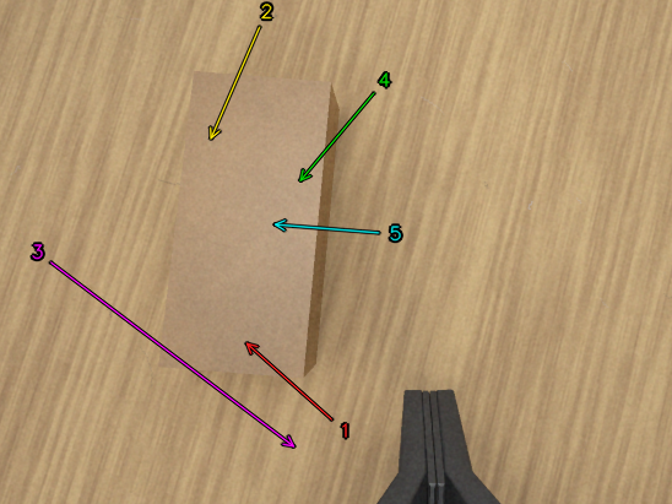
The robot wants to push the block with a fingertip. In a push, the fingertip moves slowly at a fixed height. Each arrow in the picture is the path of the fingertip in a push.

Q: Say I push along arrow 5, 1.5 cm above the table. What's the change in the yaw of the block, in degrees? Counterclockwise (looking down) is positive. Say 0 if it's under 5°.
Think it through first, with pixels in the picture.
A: The push goes from (378, 232) to (275, 224).
In the picture, it goes mostly left.
The center of mass is at (258, 225).
The push's line passes through the center of mass.
Pushing left, through the center of mass, slides it with almost no turn.
Answer: 0
